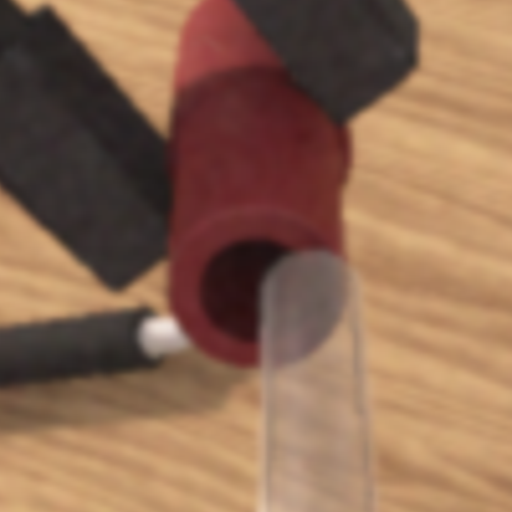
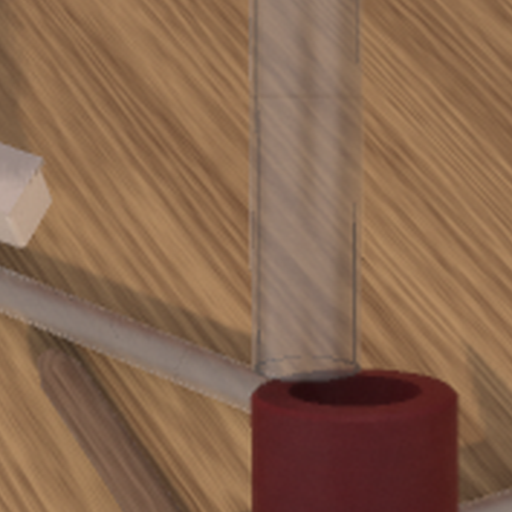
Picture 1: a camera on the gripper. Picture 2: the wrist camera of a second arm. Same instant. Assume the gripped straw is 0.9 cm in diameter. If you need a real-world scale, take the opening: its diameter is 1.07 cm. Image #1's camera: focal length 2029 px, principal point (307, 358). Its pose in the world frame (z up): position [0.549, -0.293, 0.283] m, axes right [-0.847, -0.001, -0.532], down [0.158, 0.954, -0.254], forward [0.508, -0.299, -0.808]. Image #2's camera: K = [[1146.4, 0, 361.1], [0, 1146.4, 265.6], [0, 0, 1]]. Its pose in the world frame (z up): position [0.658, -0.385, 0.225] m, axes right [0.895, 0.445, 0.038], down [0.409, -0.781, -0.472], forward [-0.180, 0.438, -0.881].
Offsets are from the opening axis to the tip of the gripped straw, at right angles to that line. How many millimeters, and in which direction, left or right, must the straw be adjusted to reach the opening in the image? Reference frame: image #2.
3.9 mm, right

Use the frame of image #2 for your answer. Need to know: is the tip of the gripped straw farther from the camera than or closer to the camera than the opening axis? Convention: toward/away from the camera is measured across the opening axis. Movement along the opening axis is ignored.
farther
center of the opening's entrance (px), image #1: (257, 291)
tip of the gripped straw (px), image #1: (313, 296)
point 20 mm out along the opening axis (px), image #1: (255, 402)
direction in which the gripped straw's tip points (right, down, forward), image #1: [-0.01, -0.48, 0.88]
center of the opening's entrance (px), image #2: (354, 389)
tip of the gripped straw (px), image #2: (306, 368)
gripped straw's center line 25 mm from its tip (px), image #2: (306, 59)
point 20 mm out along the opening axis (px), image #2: (354, 136)
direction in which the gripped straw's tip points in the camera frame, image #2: [-0.01, 0.99, 0.13]
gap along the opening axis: 1.1 mm
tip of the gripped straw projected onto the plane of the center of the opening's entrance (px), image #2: (306, 380)
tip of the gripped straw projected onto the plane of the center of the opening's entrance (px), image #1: (313, 290)

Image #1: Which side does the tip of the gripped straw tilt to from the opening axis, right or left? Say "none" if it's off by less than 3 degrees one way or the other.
none
